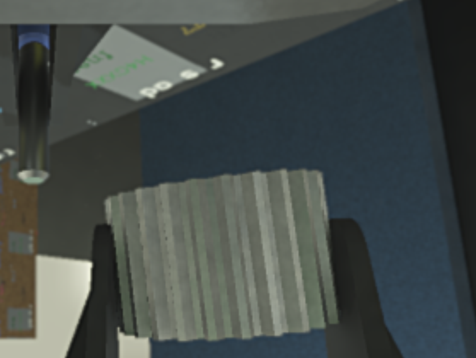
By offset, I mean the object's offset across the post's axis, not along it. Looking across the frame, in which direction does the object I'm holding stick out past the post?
To the right.
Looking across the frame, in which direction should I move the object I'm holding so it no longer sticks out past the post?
To the left.
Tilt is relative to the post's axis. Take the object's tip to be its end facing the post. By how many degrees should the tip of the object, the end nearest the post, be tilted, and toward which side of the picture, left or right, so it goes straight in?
4.1° to the right
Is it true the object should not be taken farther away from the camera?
No
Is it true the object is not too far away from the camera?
Yes
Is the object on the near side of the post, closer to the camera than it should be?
Yes
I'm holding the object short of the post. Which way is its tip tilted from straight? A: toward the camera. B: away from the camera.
A
